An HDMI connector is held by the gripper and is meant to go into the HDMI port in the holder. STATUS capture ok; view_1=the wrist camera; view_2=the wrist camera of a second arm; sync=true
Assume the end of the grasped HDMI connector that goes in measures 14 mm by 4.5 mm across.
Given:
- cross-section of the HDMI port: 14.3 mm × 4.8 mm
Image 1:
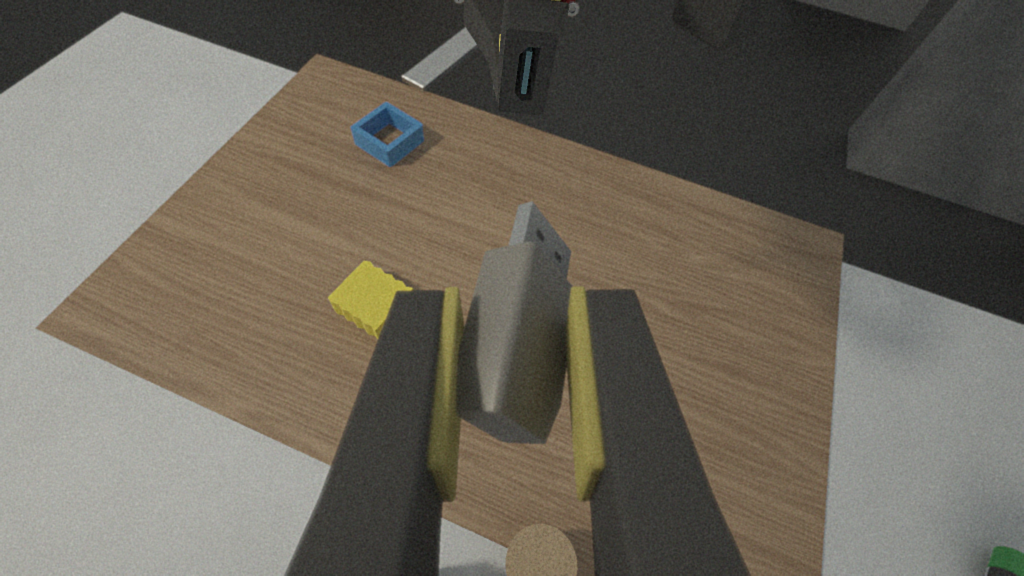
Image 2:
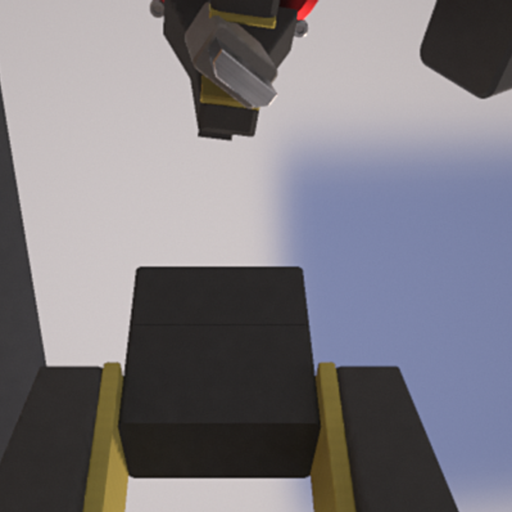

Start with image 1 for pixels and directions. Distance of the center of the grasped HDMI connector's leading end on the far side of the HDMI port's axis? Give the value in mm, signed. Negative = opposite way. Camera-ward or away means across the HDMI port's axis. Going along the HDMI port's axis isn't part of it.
-4.4
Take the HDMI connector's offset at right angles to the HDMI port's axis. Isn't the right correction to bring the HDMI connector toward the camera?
No
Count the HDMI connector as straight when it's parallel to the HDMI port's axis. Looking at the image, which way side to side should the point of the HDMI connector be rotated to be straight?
Left
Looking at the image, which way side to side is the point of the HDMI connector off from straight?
Right
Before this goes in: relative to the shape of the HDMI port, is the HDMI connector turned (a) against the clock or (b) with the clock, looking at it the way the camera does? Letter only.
a
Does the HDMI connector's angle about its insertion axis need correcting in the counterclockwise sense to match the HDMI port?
No.
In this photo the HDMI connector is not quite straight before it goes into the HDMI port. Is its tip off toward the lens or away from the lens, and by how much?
Toward the lens, 5°
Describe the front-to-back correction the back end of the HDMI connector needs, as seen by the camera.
Leaning toward the camera
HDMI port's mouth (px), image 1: (526, 75)
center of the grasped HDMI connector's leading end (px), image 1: (542, 229)
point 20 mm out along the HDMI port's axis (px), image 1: (529, 123)
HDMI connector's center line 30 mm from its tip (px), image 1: (507, 393)
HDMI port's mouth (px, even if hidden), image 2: (219, 299)
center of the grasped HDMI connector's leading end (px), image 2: (243, 82)
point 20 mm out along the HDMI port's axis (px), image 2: (219, 207)
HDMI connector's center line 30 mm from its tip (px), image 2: (222, 41)
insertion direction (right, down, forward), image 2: [0.00, 0.79, -0.61]
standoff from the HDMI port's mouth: 57.1 mm
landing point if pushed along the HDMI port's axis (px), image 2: (252, 298)
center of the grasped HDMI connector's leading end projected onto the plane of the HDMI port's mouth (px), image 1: (530, 57)
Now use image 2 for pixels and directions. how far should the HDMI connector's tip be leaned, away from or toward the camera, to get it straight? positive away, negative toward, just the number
+11°
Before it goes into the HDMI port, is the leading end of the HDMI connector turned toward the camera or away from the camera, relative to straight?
toward
